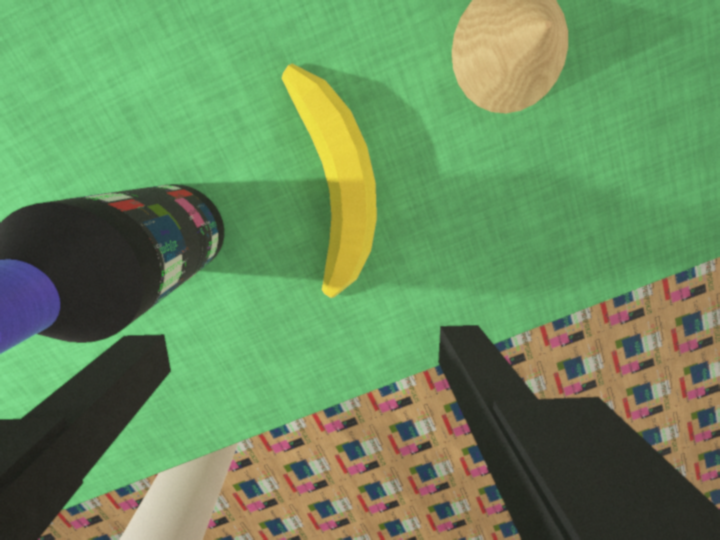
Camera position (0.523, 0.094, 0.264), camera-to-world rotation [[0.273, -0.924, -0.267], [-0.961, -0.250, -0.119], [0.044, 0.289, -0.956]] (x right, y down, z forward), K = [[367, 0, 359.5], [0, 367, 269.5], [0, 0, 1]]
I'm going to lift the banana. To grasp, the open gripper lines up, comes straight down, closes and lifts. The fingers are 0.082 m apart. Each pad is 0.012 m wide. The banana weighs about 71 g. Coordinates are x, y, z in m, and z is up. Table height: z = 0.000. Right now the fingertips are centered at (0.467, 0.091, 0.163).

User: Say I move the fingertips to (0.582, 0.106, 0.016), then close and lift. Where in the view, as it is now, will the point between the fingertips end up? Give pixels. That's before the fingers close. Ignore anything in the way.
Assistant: (349, 54)

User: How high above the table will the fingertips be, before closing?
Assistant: 0.016 m

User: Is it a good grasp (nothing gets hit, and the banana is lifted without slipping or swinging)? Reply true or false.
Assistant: false

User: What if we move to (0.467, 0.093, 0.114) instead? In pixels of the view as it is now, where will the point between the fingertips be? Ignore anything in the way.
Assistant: (313, 291)

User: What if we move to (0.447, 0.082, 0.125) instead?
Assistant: (323, 348)

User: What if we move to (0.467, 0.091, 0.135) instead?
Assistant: (312, 310)

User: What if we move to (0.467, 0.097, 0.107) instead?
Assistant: (304, 283)

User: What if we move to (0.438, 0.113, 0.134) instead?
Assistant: (240, 364)

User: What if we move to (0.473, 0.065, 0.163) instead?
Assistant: (392, 347)

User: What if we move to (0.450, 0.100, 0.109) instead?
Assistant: (289, 316)

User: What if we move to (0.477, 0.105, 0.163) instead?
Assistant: (265, 307)
